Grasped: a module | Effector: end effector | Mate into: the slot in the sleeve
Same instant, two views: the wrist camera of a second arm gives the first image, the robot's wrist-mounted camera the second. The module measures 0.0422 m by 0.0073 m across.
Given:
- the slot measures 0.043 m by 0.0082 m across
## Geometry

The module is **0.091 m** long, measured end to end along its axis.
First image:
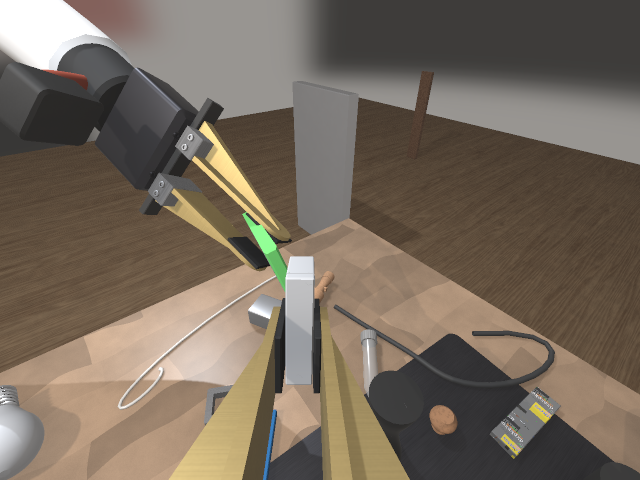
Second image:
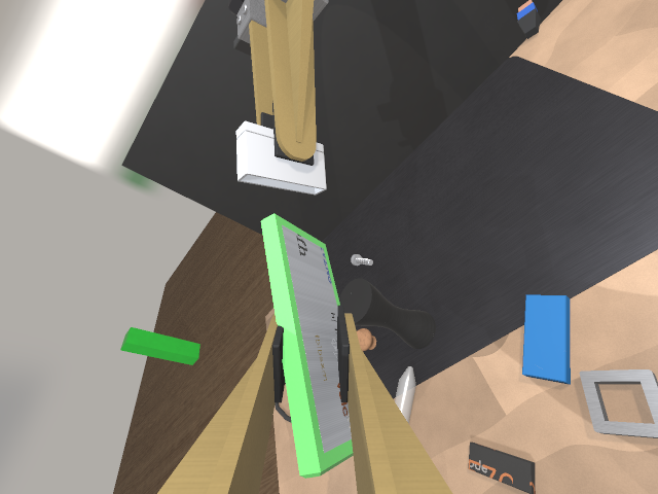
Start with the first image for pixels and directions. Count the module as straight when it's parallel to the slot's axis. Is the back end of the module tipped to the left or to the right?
left

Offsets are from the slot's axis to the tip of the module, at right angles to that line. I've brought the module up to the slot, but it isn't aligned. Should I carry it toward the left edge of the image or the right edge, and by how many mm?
The right edge, 8.2 mm
